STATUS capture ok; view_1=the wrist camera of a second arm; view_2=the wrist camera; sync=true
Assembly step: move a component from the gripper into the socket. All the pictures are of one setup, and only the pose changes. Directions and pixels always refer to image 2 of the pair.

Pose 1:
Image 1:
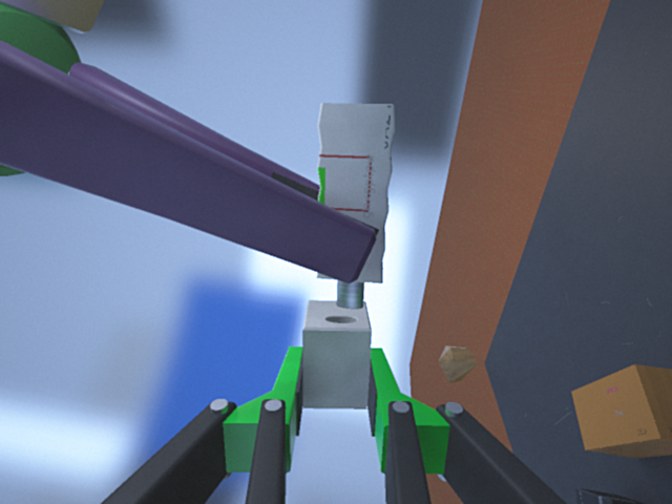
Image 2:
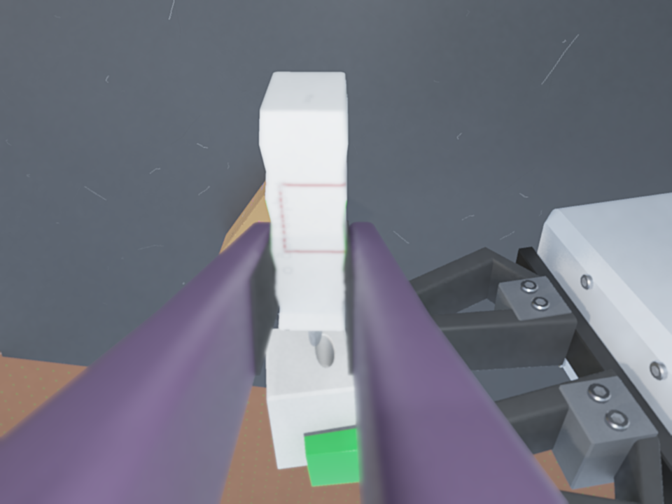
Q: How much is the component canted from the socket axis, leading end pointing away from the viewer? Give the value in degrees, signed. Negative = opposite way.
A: 0
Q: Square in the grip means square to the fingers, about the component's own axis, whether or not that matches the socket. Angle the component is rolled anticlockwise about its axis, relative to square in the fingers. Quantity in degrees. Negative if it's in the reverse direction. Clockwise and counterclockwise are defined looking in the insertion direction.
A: -1
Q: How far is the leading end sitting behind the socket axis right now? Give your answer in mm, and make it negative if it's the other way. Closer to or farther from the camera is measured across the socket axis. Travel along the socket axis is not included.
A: 2.7
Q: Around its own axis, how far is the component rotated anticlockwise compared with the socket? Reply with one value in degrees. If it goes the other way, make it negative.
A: -8
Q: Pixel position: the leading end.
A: (315, 333)
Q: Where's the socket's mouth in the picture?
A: (324, 350)
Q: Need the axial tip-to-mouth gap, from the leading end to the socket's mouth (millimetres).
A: 4.0

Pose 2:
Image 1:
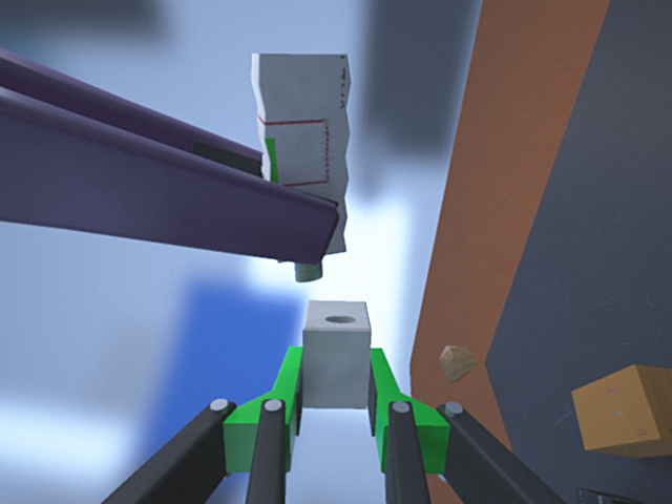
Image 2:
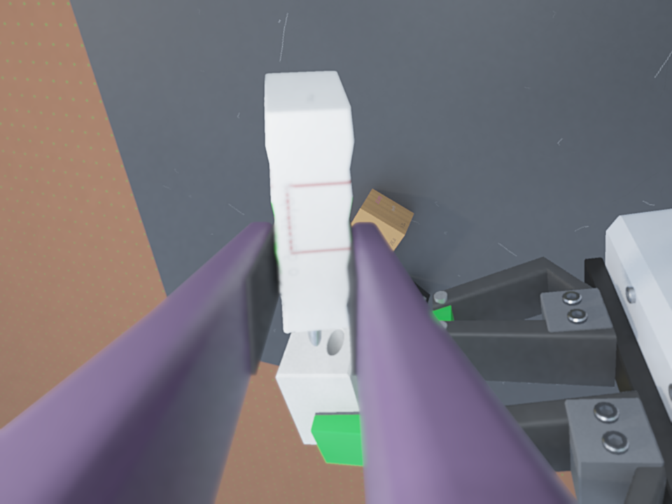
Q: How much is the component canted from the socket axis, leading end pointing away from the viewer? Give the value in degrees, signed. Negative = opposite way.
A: 7
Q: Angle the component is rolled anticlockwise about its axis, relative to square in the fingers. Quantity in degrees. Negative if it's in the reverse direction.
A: 7
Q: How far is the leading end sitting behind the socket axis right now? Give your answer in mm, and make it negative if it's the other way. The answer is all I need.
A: -10.3
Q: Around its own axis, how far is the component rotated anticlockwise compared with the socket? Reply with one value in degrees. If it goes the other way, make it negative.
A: 18
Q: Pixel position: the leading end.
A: (314, 333)
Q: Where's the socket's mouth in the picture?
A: (335, 341)
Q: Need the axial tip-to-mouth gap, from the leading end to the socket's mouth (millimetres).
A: 15.0

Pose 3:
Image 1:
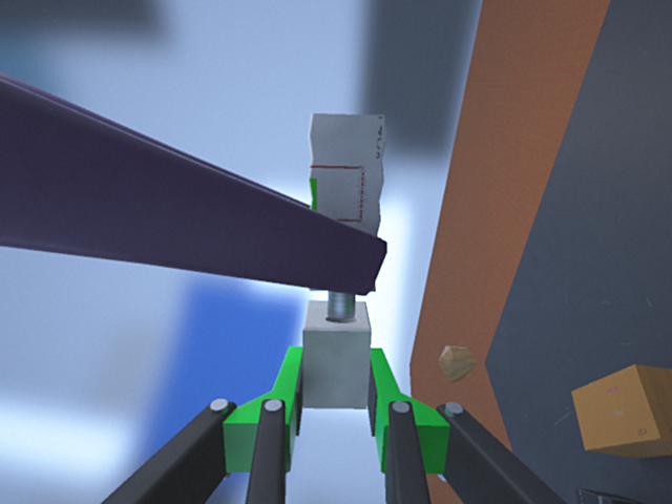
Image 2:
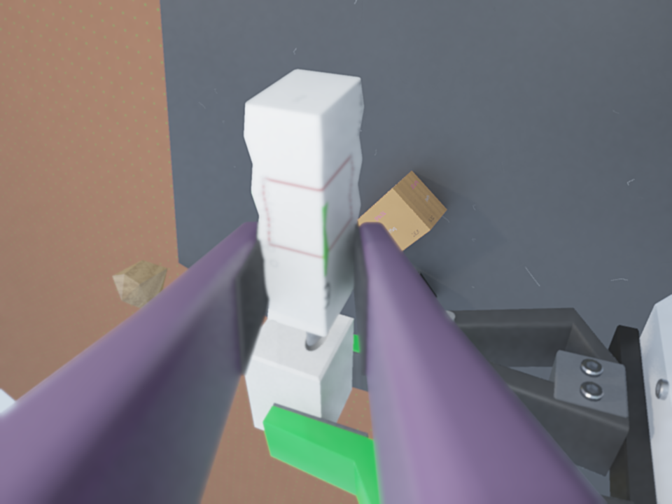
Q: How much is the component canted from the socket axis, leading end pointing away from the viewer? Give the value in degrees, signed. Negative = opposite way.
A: 0
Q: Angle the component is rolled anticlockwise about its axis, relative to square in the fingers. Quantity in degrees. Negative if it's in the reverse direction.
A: -23
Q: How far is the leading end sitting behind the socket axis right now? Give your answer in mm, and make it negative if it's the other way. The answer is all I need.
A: -0.1
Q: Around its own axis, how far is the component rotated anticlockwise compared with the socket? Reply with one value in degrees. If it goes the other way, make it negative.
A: 0
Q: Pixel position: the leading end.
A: (316, 333)
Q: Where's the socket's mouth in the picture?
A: (317, 335)
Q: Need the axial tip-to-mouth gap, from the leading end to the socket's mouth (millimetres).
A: 1.1

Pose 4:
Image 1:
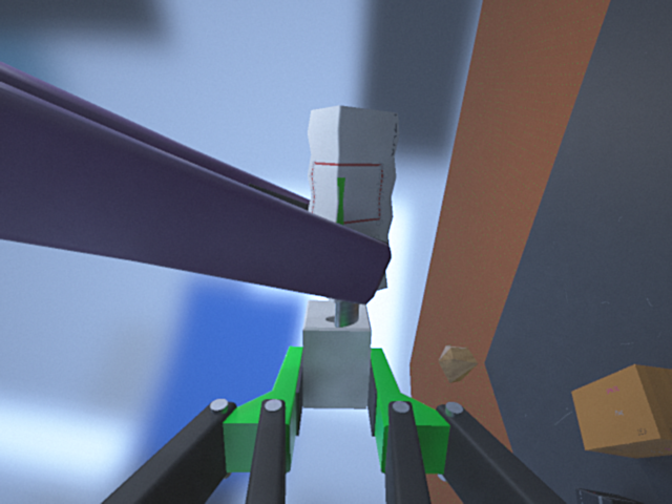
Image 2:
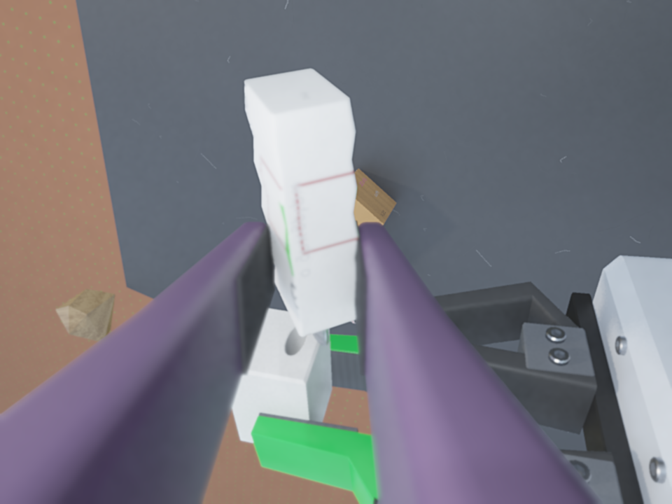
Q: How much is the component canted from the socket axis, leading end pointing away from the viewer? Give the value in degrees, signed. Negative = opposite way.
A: -1
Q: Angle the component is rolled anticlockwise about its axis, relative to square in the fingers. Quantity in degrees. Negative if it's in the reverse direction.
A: 22
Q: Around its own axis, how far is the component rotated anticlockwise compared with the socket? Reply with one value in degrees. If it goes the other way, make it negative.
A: 35
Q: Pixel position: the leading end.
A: (319, 333)
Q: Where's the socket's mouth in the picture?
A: (296, 339)
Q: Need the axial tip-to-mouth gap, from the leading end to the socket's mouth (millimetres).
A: 2.0

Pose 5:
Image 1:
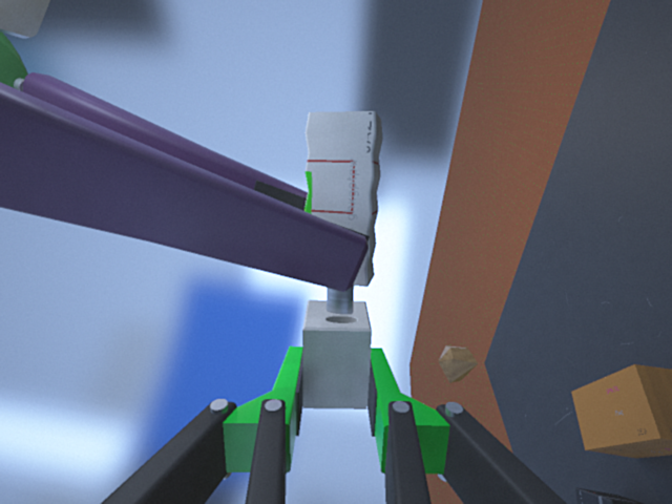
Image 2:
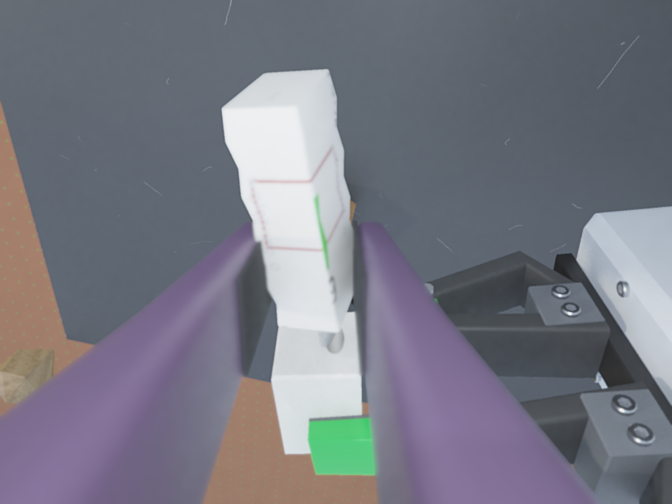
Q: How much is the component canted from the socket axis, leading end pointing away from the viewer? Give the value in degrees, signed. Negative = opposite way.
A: -1
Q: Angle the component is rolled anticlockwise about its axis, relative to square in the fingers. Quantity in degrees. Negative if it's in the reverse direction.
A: -16
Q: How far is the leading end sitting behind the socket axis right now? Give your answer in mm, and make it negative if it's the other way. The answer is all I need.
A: -0.7
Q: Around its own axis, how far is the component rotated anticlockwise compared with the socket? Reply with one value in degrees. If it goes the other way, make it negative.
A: -15
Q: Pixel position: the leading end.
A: (328, 334)
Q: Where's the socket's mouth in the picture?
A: (334, 337)
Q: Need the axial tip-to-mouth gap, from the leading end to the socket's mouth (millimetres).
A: 2.0
